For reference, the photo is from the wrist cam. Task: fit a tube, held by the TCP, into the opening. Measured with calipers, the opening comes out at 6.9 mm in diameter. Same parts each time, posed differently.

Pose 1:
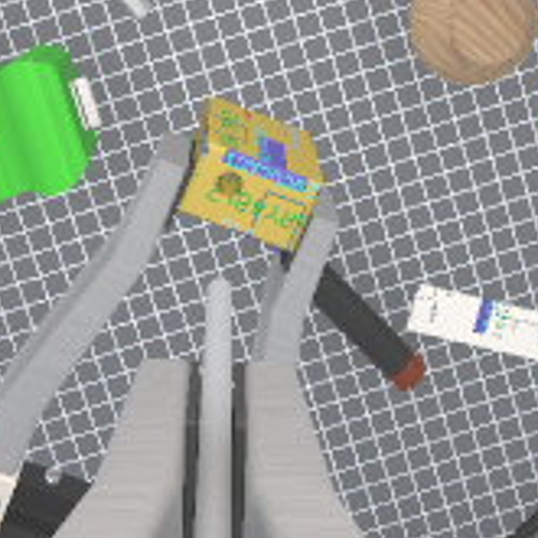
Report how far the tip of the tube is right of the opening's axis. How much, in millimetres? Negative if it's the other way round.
-1.8

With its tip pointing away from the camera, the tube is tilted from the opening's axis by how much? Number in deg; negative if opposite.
0

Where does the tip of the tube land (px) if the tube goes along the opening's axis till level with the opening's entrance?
[222, 183]

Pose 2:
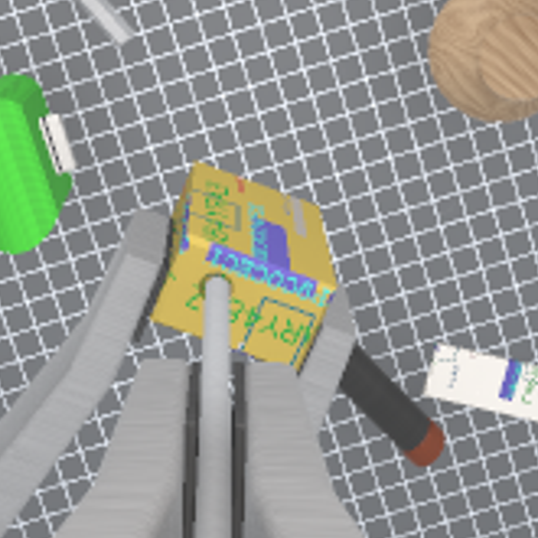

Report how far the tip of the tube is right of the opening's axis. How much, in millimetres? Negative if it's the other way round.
0.3

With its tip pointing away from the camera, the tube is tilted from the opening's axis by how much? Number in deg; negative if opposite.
0

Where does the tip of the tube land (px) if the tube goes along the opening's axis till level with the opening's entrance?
[217, 287]

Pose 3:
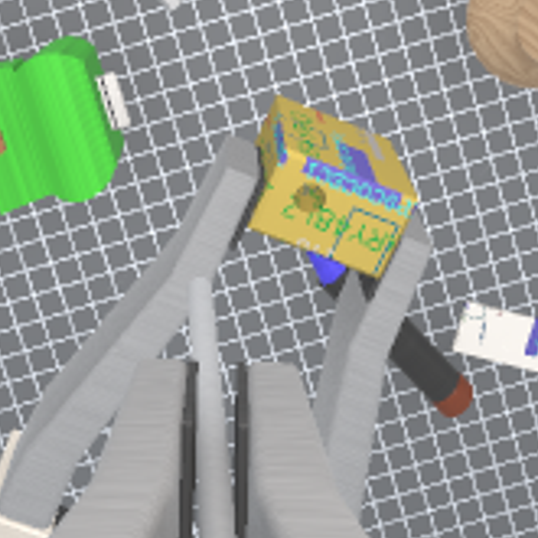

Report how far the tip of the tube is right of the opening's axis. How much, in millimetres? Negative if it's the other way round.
-23.4

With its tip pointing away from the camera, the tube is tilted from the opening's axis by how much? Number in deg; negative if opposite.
-1

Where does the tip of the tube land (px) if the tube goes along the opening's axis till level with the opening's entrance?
[203, 237]

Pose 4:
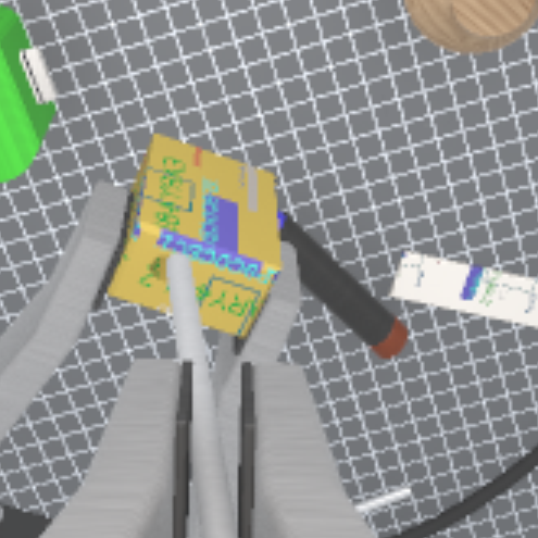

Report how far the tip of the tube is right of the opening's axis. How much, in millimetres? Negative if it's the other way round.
2.0

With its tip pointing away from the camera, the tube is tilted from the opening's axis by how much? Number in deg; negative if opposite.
1

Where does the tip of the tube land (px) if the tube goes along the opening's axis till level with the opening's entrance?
[181, 232]

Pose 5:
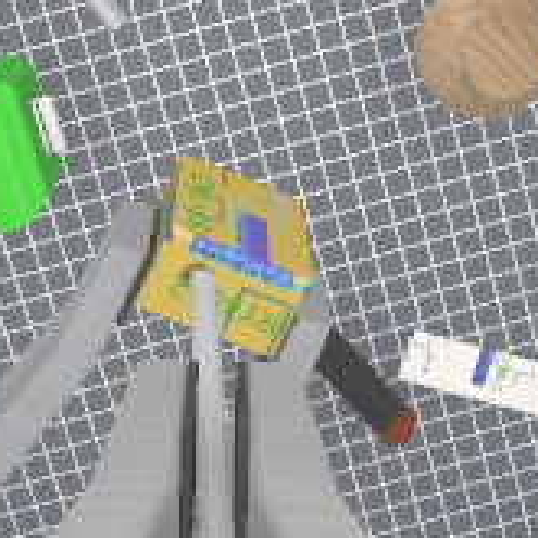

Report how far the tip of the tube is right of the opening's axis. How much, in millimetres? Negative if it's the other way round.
1.0

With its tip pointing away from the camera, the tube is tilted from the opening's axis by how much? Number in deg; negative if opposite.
-1

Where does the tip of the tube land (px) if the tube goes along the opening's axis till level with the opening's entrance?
[203, 261]

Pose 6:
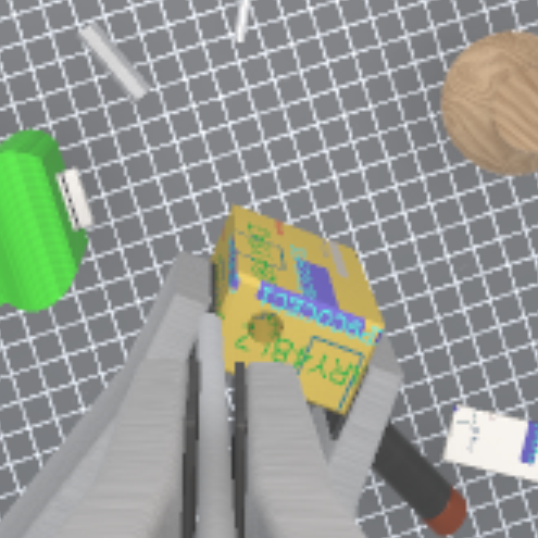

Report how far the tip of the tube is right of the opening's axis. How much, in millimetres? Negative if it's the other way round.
-10.8

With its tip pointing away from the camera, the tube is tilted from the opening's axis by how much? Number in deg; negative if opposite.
6

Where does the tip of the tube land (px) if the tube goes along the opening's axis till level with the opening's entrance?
[209, 323]

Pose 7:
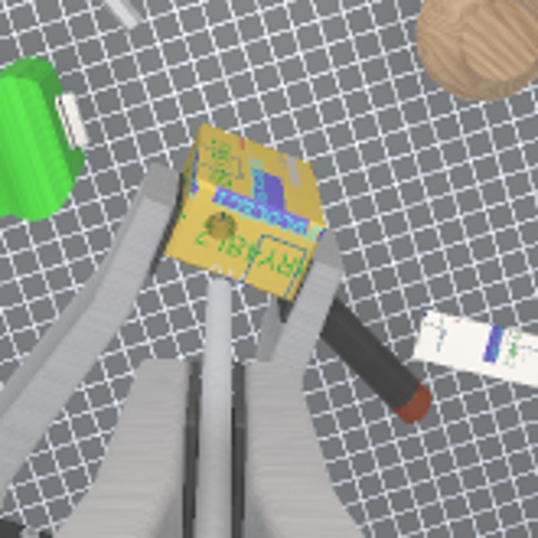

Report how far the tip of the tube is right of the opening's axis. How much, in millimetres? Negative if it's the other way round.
0.0

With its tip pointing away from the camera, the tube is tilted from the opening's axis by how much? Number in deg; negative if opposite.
0

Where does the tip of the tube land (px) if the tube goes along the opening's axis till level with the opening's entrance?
[221, 226]

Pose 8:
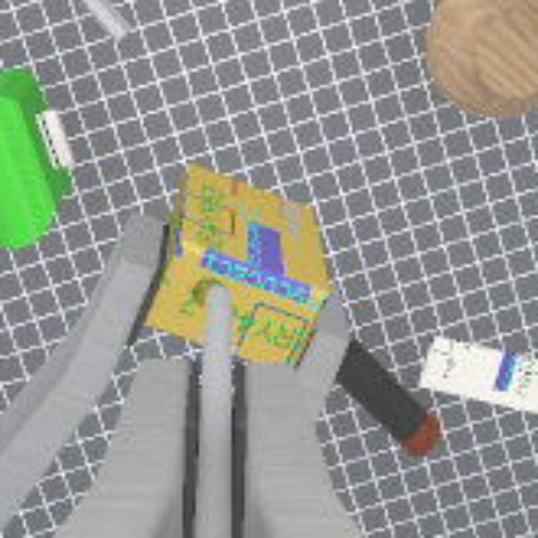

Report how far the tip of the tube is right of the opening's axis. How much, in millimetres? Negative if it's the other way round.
1.7

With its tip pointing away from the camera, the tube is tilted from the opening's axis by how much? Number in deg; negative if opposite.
4

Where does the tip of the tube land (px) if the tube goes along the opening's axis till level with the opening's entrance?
[218, 294]
